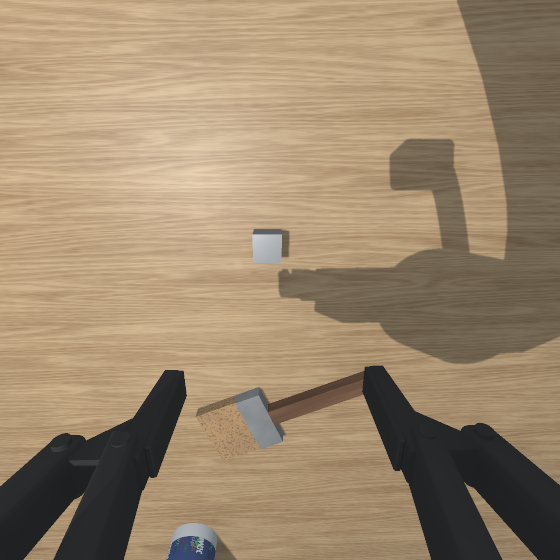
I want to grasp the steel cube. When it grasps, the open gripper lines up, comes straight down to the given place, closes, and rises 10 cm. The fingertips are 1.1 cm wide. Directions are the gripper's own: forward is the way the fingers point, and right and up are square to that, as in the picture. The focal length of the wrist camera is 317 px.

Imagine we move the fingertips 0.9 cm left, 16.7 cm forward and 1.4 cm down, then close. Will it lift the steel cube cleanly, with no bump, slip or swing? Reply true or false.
false
